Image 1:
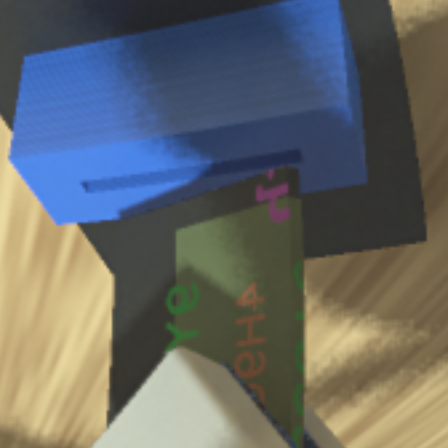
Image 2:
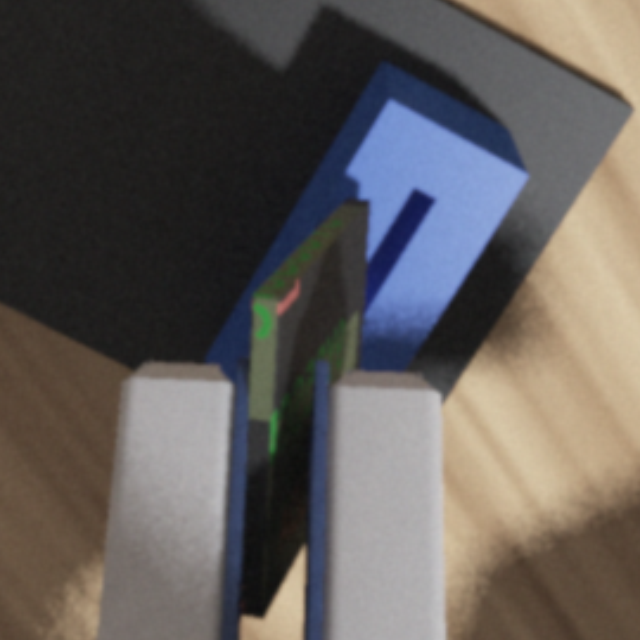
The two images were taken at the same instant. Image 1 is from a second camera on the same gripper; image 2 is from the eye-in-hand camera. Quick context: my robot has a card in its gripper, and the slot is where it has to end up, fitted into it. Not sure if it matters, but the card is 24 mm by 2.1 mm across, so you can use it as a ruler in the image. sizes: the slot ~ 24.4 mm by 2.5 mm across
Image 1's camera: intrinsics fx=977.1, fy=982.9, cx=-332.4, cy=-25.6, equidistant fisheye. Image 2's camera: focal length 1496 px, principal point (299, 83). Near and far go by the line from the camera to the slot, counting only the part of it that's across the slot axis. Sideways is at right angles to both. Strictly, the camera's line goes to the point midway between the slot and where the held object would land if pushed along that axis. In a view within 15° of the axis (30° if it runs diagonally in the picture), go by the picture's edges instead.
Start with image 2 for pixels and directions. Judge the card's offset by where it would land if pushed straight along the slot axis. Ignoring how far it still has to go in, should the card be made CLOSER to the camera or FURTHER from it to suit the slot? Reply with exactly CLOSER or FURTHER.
CLOSER
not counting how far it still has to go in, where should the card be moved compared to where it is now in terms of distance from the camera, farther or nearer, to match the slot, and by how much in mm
nearer, 1.1 mm
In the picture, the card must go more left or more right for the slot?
More right
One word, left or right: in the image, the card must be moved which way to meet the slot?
right
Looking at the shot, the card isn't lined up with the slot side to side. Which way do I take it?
Right
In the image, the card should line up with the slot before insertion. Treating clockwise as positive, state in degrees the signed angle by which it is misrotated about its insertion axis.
-27°
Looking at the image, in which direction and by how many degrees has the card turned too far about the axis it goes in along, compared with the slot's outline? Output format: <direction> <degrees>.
counterclockwise 27
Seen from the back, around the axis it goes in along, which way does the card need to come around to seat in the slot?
Clockwise
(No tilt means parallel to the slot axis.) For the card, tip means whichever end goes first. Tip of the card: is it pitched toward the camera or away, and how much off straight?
Away, 8°
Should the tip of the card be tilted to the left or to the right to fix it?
The tip should be tilted to the left.
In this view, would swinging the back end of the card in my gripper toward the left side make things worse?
Yes
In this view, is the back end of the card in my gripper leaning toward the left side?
Yes
